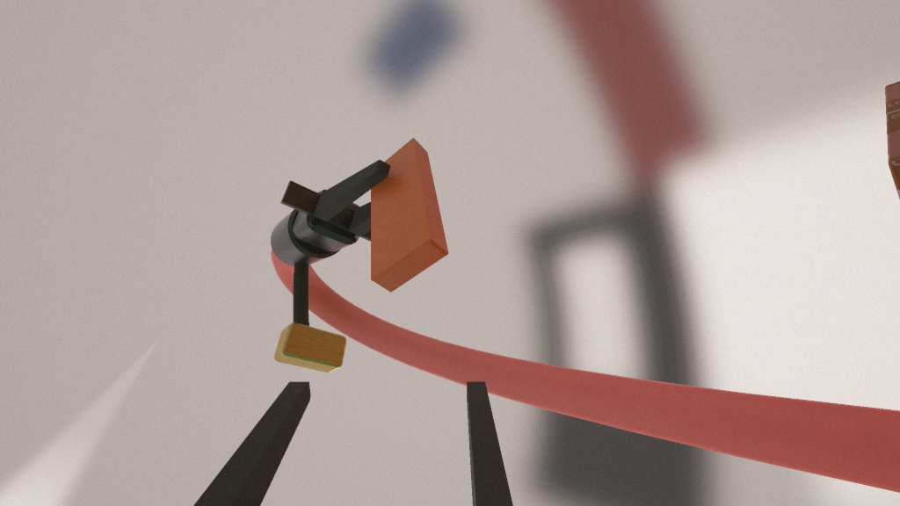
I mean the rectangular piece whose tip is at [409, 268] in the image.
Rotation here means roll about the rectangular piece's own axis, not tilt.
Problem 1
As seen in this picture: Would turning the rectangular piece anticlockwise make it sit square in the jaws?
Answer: Yes
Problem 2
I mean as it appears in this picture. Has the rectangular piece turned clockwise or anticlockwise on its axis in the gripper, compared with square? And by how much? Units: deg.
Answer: Clockwise, 14°
